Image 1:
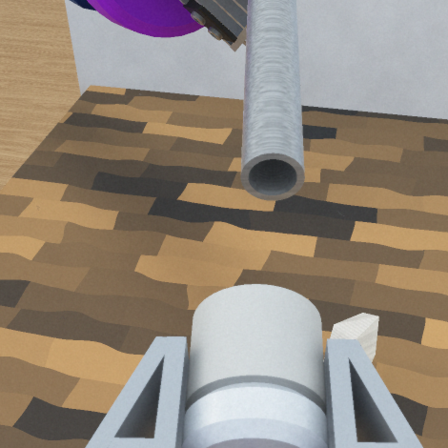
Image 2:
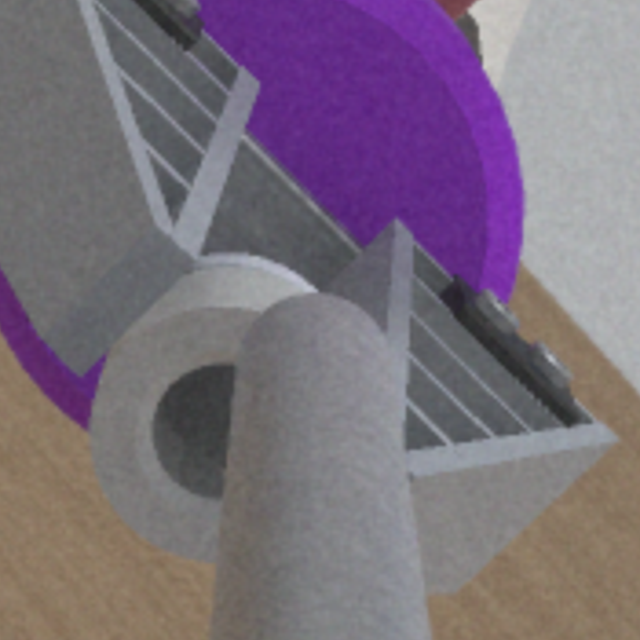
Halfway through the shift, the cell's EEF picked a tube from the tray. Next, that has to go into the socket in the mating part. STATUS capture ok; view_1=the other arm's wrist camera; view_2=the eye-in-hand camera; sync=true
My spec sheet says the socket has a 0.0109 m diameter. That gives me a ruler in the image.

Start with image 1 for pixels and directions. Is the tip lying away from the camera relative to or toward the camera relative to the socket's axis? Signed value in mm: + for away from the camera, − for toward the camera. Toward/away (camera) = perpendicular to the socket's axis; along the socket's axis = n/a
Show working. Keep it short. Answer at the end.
Image 1: tip at [272, 177], socket at [256, 324]
Image 2: tip at [313, 368], socket at [221, 436]
Let g be the gap along the axis, d the offset away from image 1's camera, and s the offset to the right in image 1
s ≈ 2.4 mm
In image 1 it looks 24.4 mm out along the axis: 0.81 g - 0.59 d + 0.01 s = 24.4
In image 2 it looks -5.3 mm out along the axis: 0.25 g + 0.75 d - 0.61 s = -5.3
Solving: g = 21.2 mm, d = -12.2 mm
=> -12.2
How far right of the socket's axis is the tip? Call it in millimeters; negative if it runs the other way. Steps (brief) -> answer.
Tip at [272, 177], socket at [256, 324]
Gap along the axis ≈ 21.3 mm
Pushed straight in, it lands at [273, 275]
Its miss has a component of 15.8 px right
Scale that way ≈ 6.54 px/mm
Offset = 15.8 / 6.54 = 2.4 mm
=> 2.4
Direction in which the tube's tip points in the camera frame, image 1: [-0.03, 0.75, -0.67]
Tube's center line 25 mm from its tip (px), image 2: [316, 462]
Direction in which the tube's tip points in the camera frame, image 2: [0.03, -0.22, 0.97]
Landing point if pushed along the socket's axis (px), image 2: [312, 306]
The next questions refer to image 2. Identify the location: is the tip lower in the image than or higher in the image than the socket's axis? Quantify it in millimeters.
10.3 mm higher
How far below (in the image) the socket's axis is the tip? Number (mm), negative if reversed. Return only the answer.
-10.3
